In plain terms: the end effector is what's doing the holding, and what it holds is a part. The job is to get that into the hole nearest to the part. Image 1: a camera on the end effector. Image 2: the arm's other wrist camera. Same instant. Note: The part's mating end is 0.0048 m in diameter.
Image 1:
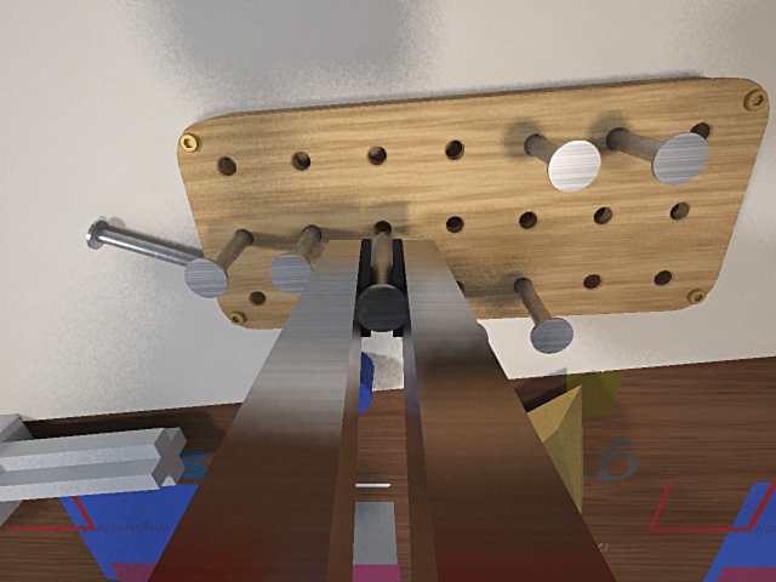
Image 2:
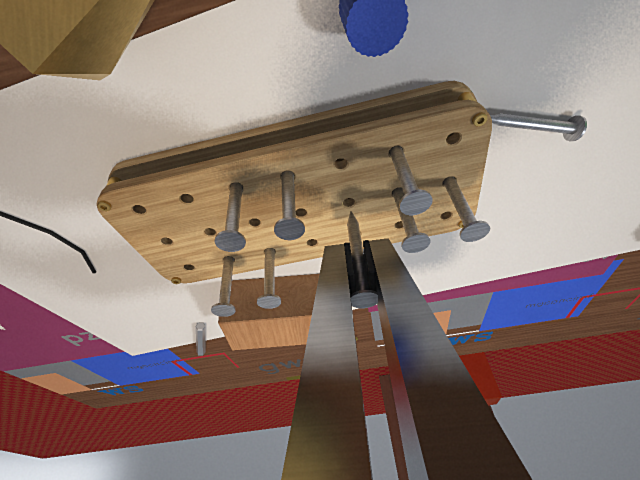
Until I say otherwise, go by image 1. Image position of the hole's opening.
(383, 229)

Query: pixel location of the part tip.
(381, 233)

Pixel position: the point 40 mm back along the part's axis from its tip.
(381, 302)

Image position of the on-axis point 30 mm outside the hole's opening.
(378, 273)

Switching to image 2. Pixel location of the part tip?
(350, 211)

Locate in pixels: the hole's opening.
(348, 203)

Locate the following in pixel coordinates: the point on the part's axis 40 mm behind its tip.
(363, 293)

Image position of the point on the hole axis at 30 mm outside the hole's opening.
(360, 258)

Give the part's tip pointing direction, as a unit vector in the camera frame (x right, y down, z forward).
[-0.04, -0.75, 0.66]

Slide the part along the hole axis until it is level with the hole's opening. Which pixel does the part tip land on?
(349, 204)

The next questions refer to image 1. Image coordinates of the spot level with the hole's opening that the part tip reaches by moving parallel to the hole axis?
(382, 227)

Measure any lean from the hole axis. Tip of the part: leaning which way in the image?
Left

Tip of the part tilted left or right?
Left

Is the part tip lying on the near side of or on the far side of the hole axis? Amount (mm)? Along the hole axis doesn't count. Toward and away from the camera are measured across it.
Near side, 1 mm

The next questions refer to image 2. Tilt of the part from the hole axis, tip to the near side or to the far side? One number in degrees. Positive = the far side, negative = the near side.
1
